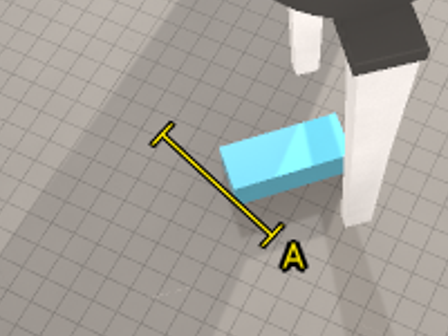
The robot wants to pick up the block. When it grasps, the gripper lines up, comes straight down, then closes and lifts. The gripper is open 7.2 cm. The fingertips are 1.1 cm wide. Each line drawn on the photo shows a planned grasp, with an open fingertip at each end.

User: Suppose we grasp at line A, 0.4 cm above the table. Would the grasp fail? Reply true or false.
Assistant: true
